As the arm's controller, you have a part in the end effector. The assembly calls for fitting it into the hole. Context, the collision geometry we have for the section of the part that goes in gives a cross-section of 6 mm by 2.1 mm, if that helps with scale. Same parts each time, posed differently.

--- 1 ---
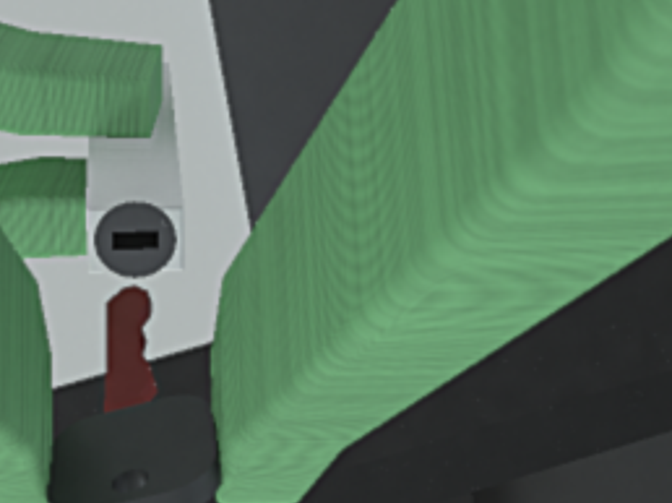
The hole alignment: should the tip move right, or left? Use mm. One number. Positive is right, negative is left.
1
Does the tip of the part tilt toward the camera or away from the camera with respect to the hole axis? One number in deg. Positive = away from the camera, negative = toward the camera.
1
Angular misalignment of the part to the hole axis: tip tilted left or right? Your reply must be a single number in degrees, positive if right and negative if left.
0
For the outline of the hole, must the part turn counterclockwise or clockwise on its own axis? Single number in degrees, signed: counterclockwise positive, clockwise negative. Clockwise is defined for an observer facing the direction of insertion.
-15
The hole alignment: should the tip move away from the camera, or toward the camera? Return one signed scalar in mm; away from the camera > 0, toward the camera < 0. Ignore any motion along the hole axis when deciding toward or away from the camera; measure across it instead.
1
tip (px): (130, 293)
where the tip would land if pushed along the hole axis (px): (129, 232)
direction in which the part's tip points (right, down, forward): [0.00, -0.57, 0.82]

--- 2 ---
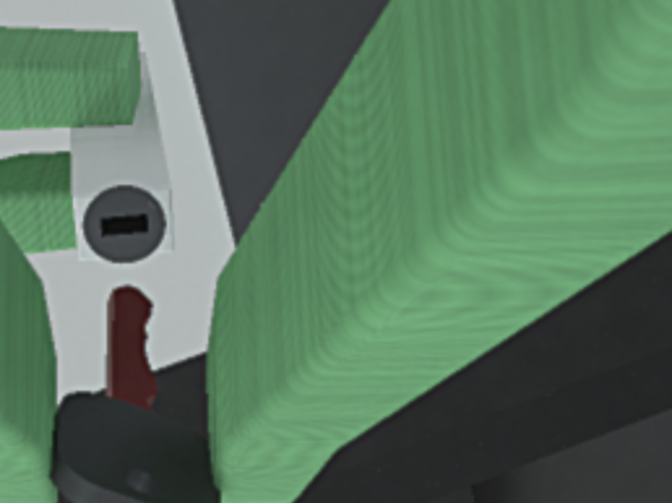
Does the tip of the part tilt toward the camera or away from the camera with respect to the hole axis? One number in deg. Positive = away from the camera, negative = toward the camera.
0
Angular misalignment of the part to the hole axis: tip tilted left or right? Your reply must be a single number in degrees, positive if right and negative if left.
2
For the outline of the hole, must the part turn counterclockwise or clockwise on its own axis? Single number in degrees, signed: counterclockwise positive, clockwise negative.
27
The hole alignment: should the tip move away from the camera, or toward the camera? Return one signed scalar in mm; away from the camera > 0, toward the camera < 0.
-2
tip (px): (130, 293)
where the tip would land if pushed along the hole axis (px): (124, 237)
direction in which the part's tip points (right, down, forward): [0.00, -0.57, 0.82]

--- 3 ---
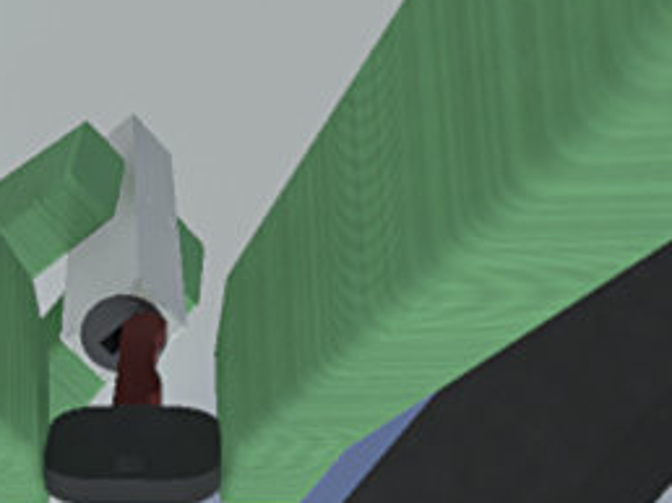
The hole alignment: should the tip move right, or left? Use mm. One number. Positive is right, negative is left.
-3
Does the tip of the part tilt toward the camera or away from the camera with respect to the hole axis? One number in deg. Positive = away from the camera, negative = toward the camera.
7
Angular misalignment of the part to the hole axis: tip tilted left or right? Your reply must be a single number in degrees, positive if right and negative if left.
3
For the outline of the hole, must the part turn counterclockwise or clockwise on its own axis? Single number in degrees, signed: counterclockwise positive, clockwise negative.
41
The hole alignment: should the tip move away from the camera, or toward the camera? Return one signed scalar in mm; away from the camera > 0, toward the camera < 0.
3
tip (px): (147, 320)
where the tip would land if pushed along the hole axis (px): (147, 317)
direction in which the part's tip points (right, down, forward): [0.06, -0.46, 0.88]

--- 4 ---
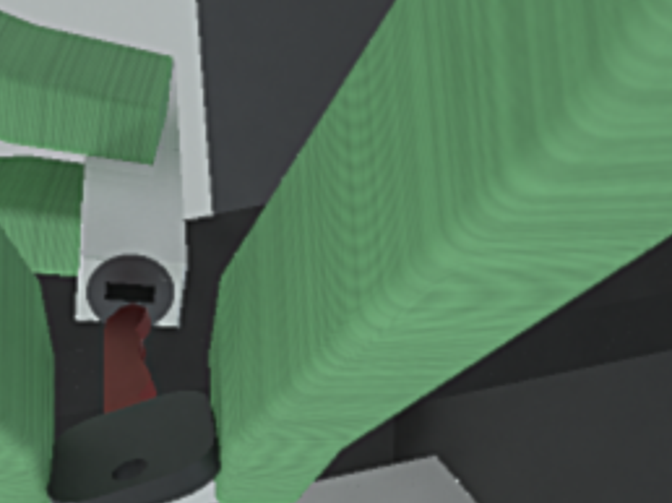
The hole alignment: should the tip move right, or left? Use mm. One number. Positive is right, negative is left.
0
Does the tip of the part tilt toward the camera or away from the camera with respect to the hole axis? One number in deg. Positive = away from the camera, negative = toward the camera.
11
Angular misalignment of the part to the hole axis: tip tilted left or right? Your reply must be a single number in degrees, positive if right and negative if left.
-1
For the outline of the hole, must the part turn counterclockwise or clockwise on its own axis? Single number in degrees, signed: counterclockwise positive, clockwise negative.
-25
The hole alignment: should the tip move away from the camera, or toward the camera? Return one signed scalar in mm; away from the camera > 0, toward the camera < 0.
-2
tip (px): (128, 311)
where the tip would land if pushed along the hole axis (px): (128, 302)
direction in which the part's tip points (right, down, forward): [0.00, -0.50, 0.87]

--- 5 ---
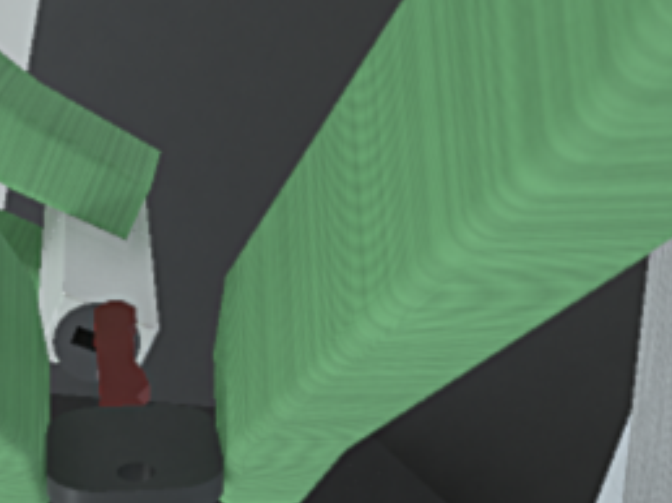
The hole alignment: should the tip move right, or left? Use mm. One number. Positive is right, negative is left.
-3
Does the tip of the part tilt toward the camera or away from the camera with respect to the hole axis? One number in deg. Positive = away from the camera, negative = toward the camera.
2
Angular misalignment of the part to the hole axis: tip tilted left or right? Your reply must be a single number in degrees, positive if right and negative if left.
-2
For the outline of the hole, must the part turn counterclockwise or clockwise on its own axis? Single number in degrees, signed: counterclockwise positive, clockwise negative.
-25
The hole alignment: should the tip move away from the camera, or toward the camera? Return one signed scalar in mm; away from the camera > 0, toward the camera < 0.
5
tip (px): (115, 306)
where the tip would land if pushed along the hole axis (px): (115, 306)
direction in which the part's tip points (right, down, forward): [-0.04, -0.52, 0.86]

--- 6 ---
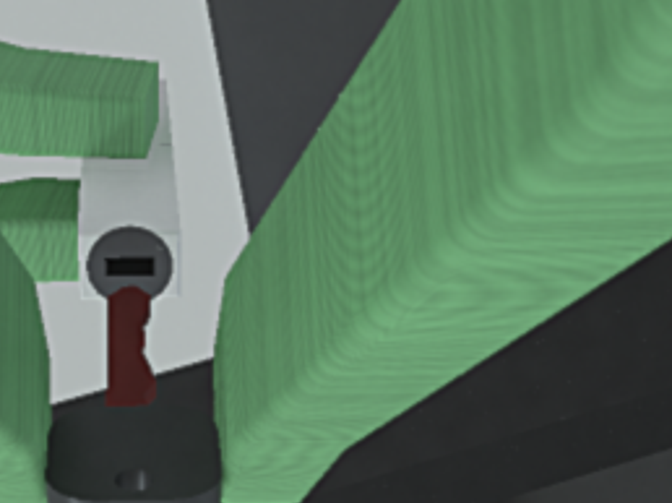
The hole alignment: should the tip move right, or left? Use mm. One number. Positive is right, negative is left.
0
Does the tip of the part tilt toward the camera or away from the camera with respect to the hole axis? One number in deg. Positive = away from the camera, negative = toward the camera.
0
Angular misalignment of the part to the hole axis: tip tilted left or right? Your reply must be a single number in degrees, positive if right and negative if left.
0
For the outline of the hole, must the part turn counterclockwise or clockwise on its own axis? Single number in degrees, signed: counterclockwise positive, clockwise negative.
0
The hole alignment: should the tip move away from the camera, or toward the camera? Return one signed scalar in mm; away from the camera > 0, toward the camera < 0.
0
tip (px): (130, 293)
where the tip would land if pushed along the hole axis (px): (129, 266)
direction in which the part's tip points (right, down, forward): [0.00, -0.57, 0.82]

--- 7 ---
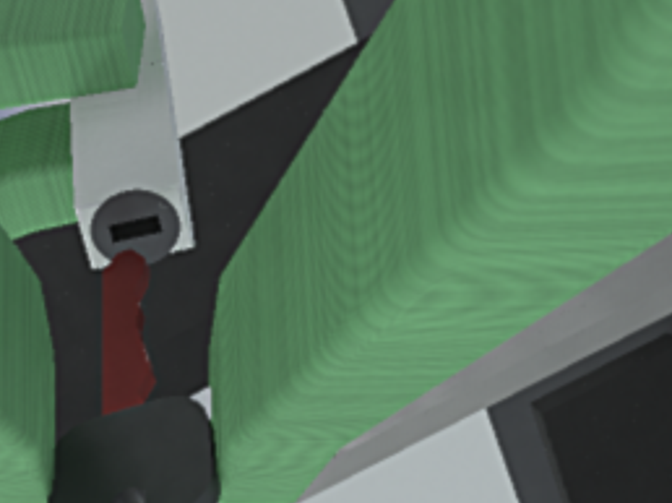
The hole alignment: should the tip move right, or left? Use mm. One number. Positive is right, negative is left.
1
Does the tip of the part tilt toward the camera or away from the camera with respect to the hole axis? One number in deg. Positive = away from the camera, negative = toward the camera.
1
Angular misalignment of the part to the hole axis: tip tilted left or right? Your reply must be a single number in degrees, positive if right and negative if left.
2
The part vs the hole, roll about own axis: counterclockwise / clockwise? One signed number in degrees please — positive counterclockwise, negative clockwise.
8
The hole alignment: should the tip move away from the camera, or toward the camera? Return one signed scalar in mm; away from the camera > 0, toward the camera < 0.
-1
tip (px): (126, 256)
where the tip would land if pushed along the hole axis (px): (125, 236)
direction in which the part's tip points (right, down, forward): [-0.01, -0.70, 0.71]

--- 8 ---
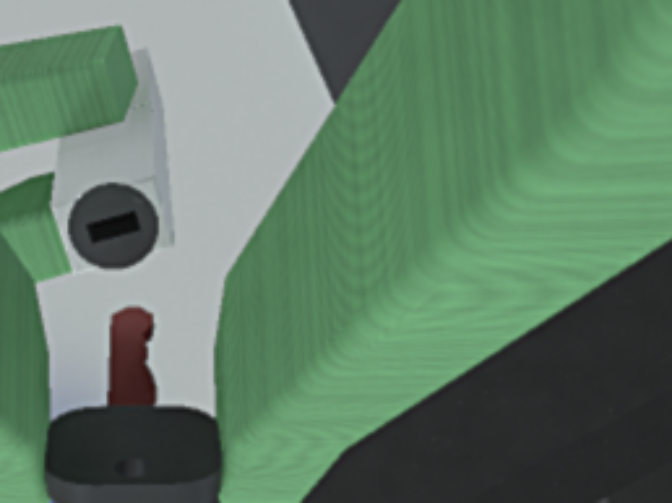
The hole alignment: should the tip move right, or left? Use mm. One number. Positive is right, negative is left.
-3
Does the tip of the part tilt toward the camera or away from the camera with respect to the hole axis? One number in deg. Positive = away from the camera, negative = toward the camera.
3
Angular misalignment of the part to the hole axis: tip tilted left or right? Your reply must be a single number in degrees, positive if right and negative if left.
0
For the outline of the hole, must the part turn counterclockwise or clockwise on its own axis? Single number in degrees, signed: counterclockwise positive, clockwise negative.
15
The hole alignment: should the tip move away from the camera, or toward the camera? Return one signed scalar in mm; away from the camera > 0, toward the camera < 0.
-11
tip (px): (133, 313)
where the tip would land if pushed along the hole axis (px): (133, 307)
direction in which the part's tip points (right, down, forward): [0.02, -0.49, 0.87]
